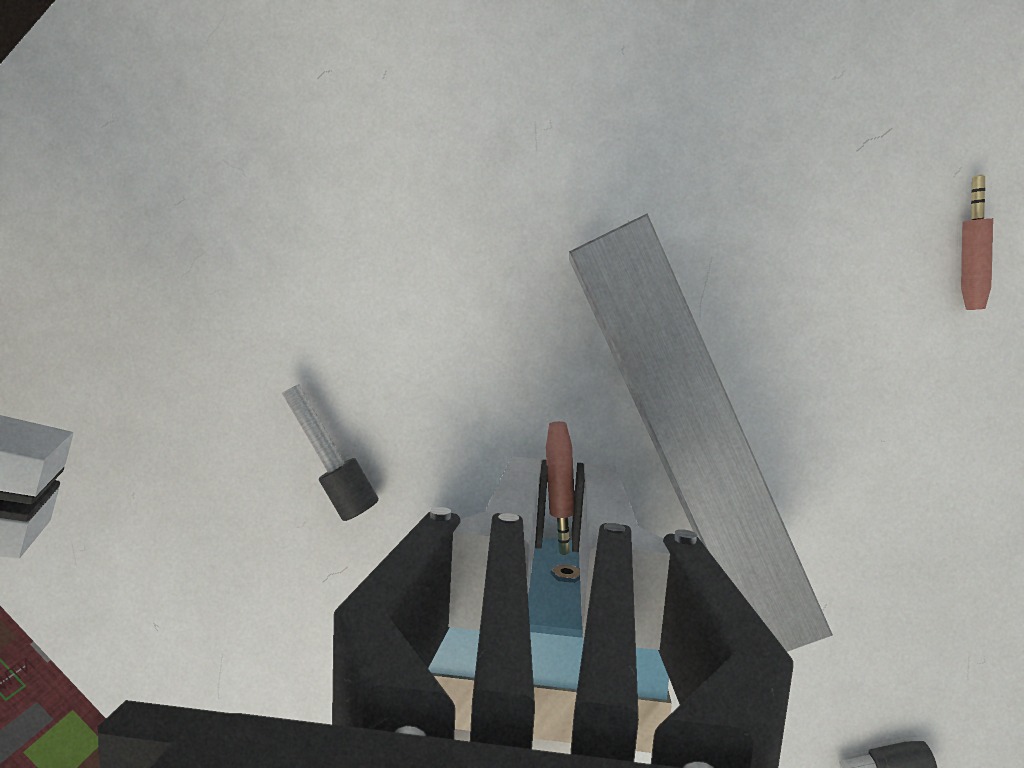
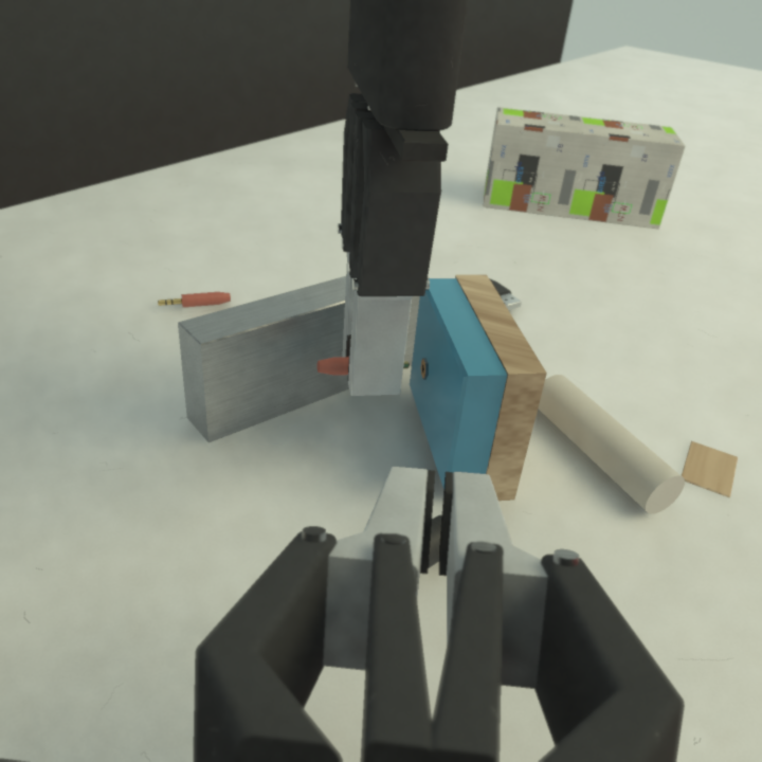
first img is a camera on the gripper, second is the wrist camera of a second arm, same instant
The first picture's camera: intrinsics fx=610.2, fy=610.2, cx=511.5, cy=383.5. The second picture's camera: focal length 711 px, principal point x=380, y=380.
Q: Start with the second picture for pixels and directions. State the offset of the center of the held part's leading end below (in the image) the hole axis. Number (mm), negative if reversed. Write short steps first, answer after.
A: Tip at x=408, y=364, hole at x=423, y=368
Gap along the axis ≈ 7.6 mm
Pushed straight in, it lands at x=424, y=364
Its miss has a component of 4.2 px up in the image
Scale that way ≈ 2.15 px/mm
Offset = 4.2 / 2.15 = 2.0 mm
=> -2.0
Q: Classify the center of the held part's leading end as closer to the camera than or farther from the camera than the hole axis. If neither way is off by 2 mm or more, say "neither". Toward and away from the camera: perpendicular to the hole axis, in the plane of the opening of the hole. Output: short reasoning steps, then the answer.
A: The second picture: tip at x=408, y=364, hole at x=423, y=368
The first picture: tip at x=564, y=552, hole at x=566, y=571
Let g be the gap along the axis, d the offset away from the second picture's camera, and s the offset downward in the second picture
s ≈ -1.9 mm
In the second picture it looks 6.7 mm out along the axis: 0.97 g + 0.23 d = 6.7
In the first picture it looks -1.2 mm across the axis (right is positive): 0.81 d - 0.59 s = -1.2
Solving: g = 7.6 mm, d = -2.9 mm
=> closer
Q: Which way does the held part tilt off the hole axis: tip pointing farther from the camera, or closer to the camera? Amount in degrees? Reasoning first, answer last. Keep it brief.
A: If it were straight, the held part would be seen about 78° from end-on
It's seen about 69° from end-on
Its back end leans 78 - 69 = 9° closer to the camera, so its tip points farther from the camera
=> 9° farther
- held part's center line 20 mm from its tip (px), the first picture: x=561, y=494
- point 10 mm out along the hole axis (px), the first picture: x=569, y=542
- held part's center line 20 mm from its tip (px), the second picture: x=367, y=365
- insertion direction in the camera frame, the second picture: [0.98, -0.03, 0.17]
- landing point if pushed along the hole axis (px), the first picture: x=562, y=575
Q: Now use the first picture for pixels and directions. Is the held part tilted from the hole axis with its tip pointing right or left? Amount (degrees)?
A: 7° right
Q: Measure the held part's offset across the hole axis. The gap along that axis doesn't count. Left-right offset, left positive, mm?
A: 1.3 mm
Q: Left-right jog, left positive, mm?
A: -1.3 mm
